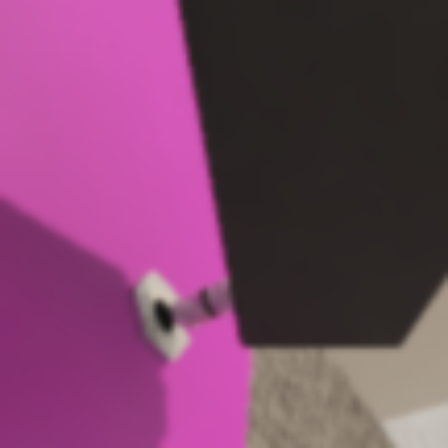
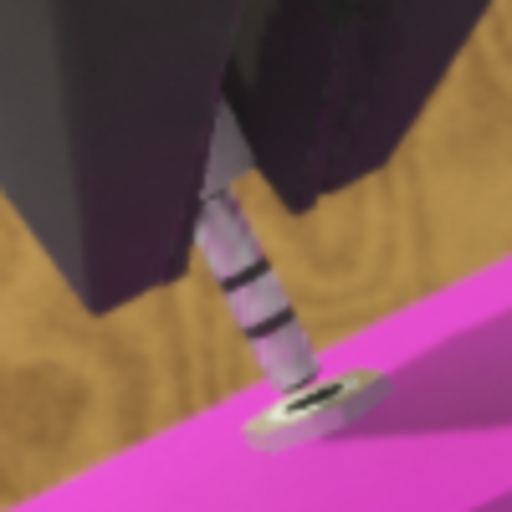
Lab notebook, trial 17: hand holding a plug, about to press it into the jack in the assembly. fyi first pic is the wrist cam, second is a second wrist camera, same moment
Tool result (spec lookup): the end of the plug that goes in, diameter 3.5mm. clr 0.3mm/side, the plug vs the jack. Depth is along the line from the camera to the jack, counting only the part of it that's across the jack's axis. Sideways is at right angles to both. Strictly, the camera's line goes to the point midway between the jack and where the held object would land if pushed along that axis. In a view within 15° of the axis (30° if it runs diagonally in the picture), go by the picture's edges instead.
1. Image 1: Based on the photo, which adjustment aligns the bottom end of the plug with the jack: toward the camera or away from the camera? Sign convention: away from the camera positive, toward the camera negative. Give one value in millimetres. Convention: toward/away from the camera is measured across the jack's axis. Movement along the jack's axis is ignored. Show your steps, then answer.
Image 1: leading end at [176, 317], jack at [163, 315]
Image 2: leading end at [300, 384], jack at [312, 399]
Let g be the gap along the axis, d the offset away from image 1's camera, and s the offset downward in image 1
s ≈ 0.6 mm
In image 1 it looks 1.3 mm out along the axis: 0.88 g + 0.48 d = 1.3
In image 2 it looks -0.3 mm across the axis (right is positive): -0.88 d + 0.47 s = -0.3
Solving: g = 1.1 mm, d = 0.7 mm
Final answer: -0.7
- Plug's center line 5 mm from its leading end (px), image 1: [214, 300]
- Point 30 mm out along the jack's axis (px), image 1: [415, 221]
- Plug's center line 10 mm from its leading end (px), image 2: [231, 248]
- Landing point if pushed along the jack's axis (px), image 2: [307, 399]
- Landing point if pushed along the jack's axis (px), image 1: [168, 320]
